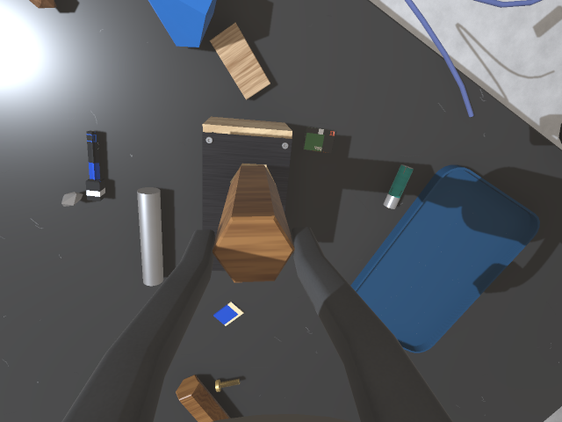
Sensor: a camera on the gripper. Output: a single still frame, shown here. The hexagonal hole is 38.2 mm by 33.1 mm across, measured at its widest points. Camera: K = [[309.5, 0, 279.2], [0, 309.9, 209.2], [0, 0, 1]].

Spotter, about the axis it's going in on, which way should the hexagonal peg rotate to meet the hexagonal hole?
Clockwise
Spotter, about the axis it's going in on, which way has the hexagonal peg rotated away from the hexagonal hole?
Counterclockwise
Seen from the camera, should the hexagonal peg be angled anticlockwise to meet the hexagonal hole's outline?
No
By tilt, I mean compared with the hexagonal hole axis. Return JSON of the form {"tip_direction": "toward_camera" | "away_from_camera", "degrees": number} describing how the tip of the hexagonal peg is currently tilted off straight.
{"tip_direction": "away_from_camera", "degrees": 3.7}
